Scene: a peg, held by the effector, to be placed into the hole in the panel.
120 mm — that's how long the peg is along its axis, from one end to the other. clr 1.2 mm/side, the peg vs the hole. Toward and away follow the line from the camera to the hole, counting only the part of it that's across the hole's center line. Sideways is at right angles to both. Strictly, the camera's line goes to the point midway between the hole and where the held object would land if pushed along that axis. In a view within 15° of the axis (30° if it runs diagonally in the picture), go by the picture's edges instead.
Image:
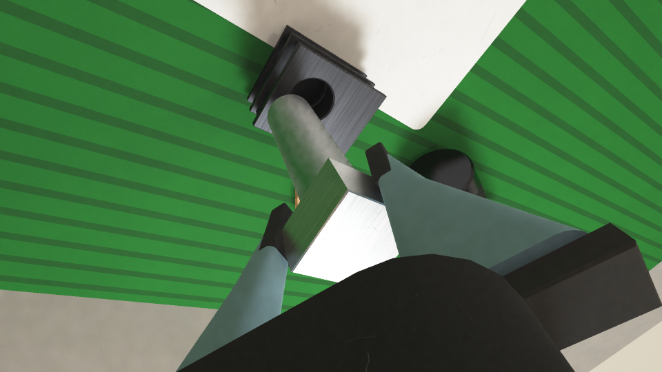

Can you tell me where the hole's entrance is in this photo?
[311, 101]

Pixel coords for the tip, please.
[289, 116]

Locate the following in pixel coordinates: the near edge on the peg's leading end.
[280, 96]

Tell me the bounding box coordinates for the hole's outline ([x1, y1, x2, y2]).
[288, 79, 333, 122]

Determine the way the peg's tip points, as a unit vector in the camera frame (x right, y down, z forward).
[-0.30, -0.54, 0.79]

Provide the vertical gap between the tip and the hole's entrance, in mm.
15.7 mm

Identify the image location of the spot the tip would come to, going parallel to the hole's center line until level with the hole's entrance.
[285, 105]

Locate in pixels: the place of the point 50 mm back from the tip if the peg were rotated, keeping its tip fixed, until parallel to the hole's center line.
[307, 160]

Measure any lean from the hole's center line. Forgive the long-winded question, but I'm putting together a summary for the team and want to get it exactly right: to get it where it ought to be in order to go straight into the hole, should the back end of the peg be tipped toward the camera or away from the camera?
Away

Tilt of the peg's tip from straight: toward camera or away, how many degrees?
Away, 2.7°

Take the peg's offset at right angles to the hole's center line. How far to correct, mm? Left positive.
-16.4 mm

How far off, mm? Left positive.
16.4 mm

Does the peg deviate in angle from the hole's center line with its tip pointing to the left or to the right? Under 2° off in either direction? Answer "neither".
left
